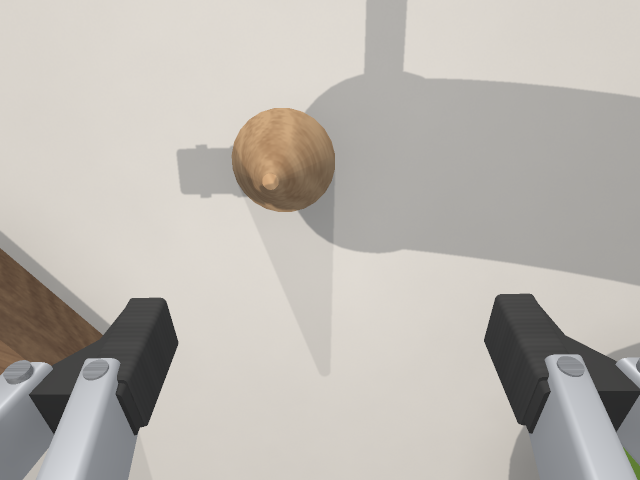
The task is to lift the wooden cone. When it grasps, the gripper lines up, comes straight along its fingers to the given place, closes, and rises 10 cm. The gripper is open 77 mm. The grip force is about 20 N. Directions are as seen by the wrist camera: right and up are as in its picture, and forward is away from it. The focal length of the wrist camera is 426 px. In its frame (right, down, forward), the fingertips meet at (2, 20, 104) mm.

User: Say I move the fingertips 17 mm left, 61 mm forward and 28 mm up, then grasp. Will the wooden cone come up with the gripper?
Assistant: No.

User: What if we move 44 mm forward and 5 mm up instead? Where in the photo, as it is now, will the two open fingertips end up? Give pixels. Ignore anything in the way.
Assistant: (216, 284) and (438, 282)

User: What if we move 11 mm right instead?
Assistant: (217, 321) and (533, 318)
